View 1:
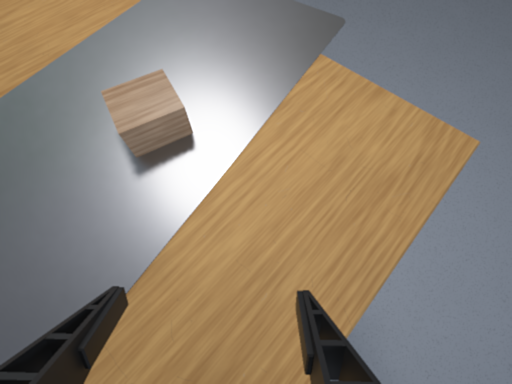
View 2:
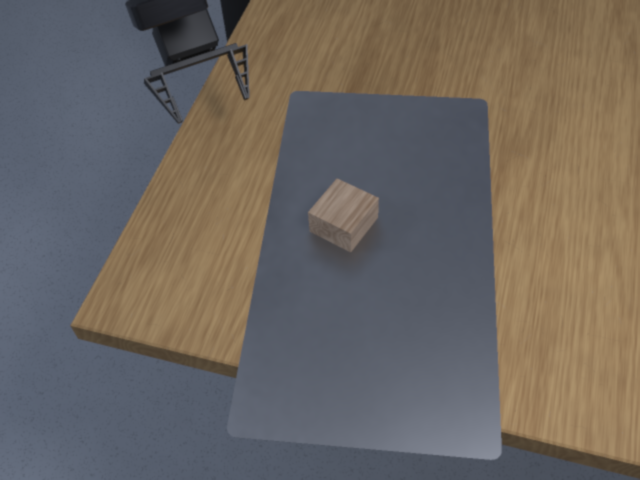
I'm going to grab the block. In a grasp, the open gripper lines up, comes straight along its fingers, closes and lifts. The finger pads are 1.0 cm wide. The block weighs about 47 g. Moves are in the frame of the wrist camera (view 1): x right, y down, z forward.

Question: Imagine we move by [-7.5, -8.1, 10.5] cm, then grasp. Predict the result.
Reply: It slips out as the fingers close.

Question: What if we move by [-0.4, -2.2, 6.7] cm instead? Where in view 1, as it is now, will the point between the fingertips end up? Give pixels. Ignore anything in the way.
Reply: [223, 222]
